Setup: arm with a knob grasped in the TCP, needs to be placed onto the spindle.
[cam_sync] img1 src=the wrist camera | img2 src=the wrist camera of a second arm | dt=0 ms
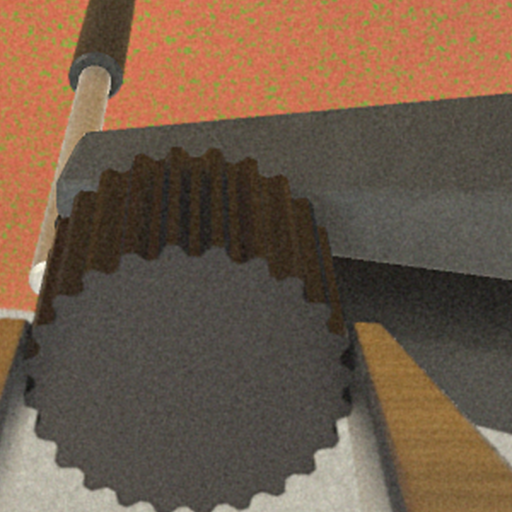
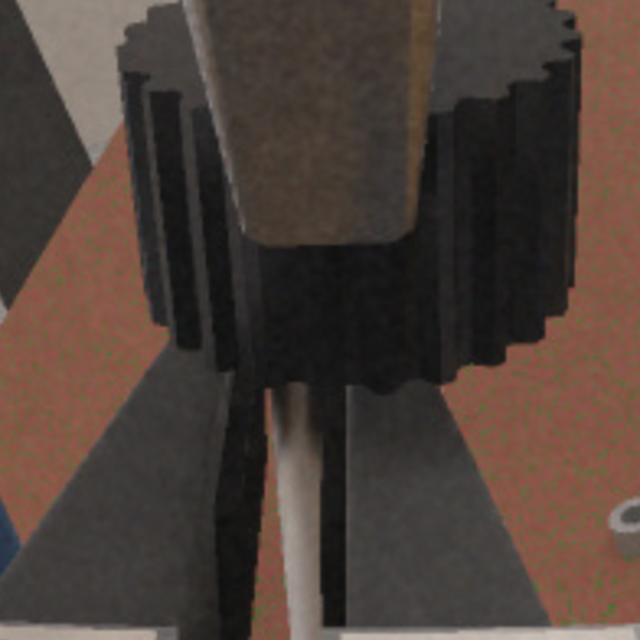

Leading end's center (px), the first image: (190, 273)
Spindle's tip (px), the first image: (50, 282)
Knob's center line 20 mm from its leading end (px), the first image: (188, 385)
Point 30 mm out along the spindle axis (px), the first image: (13, 451)
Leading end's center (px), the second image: (359, 274)
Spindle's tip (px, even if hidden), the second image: (289, 253)
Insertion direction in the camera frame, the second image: [0.04, 0.88, 0.47]
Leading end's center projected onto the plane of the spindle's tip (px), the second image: (362, 356)
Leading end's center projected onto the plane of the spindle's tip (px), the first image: (191, 239)
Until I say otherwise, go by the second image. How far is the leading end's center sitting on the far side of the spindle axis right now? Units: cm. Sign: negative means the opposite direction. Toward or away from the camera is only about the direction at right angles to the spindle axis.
-1.81
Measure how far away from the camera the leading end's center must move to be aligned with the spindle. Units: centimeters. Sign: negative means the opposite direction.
1.81
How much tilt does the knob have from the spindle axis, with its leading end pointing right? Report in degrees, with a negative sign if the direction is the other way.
0
